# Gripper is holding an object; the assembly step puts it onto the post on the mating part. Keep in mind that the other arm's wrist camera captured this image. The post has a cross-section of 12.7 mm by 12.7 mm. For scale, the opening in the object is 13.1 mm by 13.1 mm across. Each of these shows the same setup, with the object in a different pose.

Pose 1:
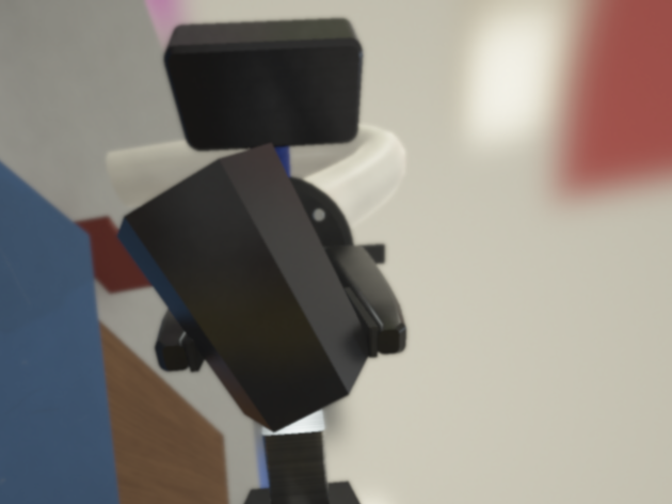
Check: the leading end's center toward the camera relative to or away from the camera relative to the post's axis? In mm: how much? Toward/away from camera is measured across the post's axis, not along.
Toward, 1 mm
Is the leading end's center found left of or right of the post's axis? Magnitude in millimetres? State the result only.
Right, 4 mm
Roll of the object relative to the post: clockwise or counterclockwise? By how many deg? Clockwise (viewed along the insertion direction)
Counterclockwise, 1°
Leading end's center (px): [307, 383]
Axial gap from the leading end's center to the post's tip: 8 mm

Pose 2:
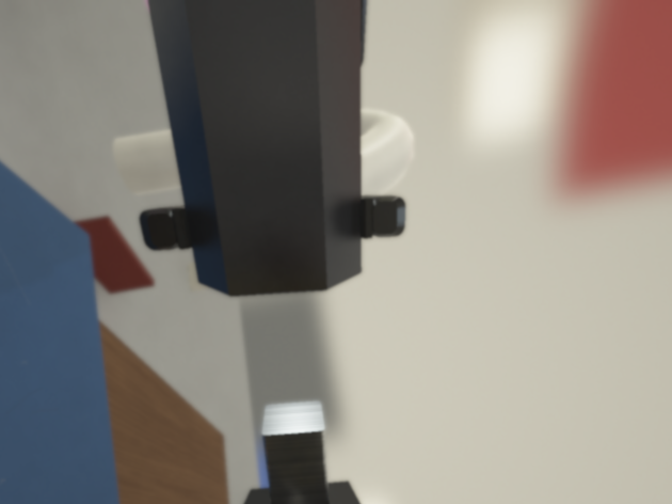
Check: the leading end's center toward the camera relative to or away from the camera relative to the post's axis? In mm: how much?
0 mm
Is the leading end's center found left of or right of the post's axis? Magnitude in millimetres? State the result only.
0 mm
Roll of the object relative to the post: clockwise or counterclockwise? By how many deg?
0°
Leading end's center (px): [280, 279]
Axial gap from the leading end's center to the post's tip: 29 mm

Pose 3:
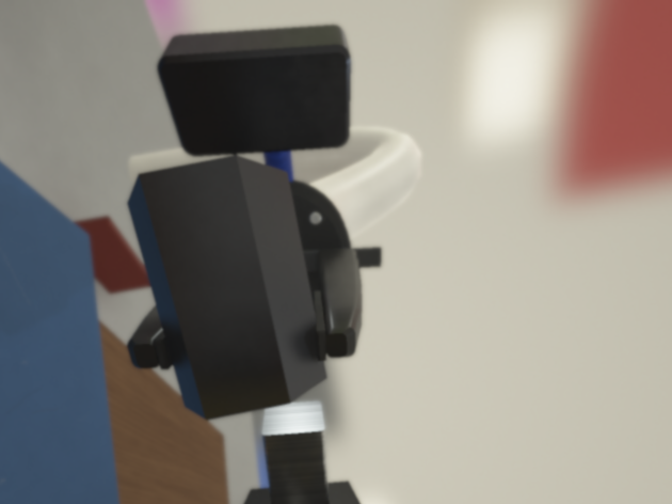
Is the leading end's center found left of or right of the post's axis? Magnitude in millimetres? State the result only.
Left, 7 mm
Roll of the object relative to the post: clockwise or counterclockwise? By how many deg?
Counterclockwise, 1°
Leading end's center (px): [256, 393]
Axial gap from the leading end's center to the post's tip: 6 mm

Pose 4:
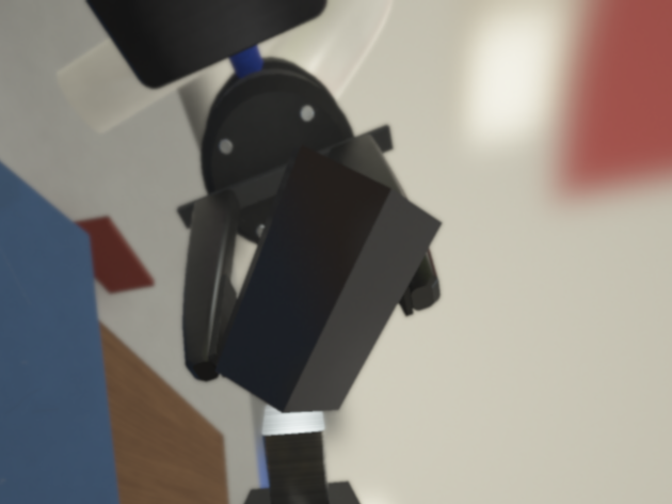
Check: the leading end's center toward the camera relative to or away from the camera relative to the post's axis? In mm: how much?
Away, 3 mm
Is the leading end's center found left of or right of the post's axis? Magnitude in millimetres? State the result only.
Left, 2 mm
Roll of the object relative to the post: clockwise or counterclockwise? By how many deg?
Clockwise, 25°
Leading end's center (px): [278, 374]
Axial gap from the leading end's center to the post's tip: 9 mm

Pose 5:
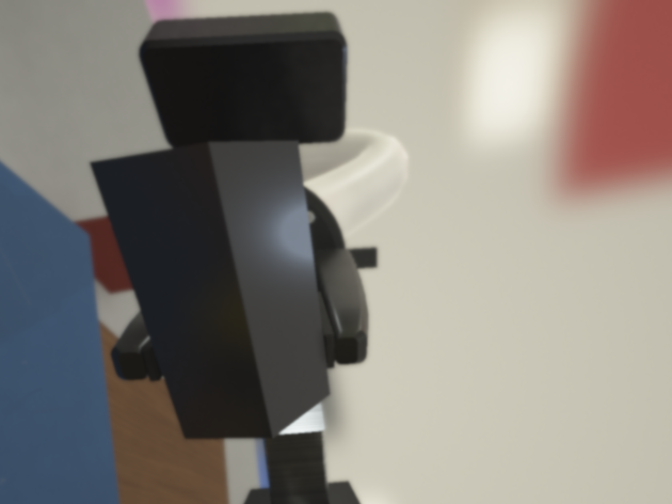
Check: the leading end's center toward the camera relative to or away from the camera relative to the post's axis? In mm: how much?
Toward, 6 mm
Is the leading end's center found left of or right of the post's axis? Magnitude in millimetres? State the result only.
Left, 8 mm
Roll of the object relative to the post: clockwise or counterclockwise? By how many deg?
Clockwise, 12°
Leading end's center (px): [252, 398]
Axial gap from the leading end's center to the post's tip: 8 mm

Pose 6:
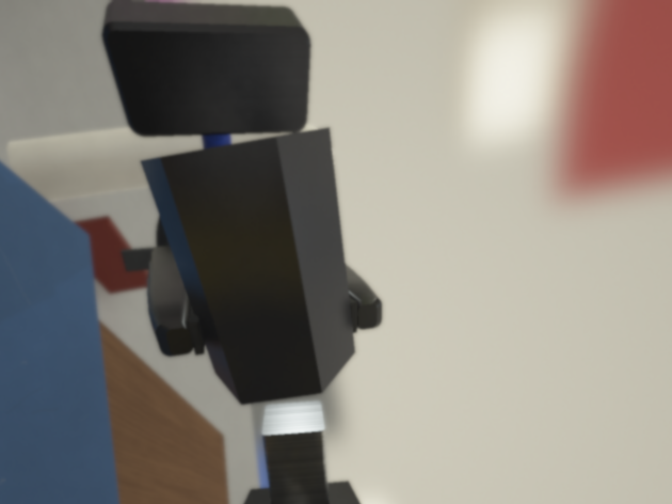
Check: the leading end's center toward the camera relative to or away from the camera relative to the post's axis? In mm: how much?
Away, 3 mm
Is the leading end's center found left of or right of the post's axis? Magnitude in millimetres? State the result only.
Left, 1 mm
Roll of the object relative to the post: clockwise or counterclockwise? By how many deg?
Clockwise, 3°
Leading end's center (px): [284, 364]
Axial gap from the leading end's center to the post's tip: 11 mm

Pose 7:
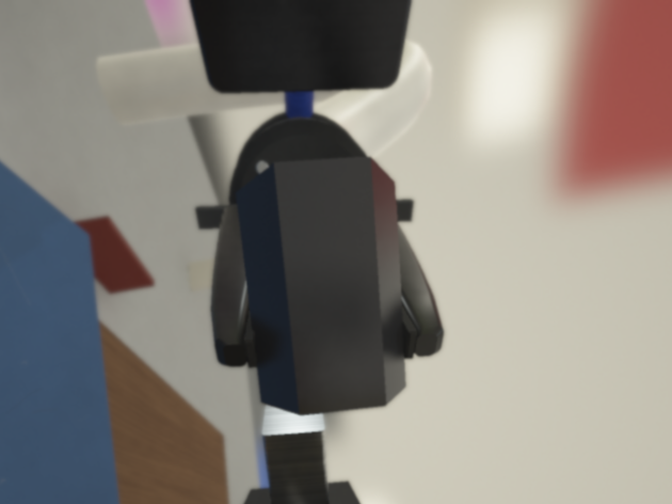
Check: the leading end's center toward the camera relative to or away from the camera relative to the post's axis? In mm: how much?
Toward, 2 mm
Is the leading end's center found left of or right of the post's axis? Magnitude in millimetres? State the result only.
Right, 9 mm
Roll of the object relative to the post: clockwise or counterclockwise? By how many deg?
Counterclockwise, 2°
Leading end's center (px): [334, 396]
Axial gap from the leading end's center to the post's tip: 6 mm

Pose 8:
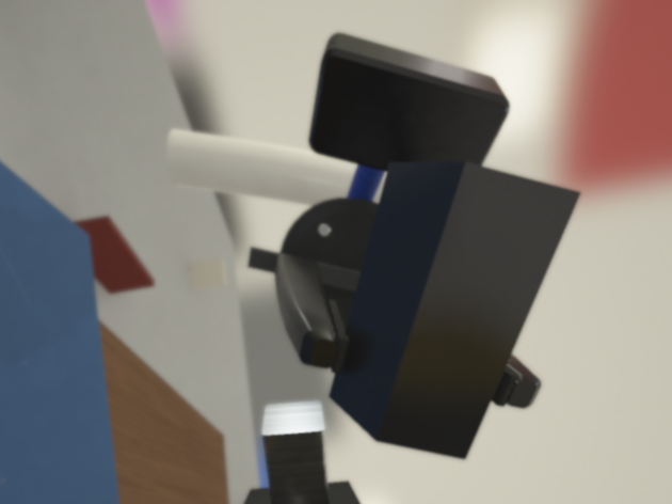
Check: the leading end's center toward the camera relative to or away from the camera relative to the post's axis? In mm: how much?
Toward, 7 mm
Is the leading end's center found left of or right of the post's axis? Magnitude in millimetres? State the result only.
Right, 22 mm
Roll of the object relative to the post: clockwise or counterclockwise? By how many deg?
Clockwise, 5°
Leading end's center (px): [404, 414]
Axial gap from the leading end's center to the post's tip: 4 mm
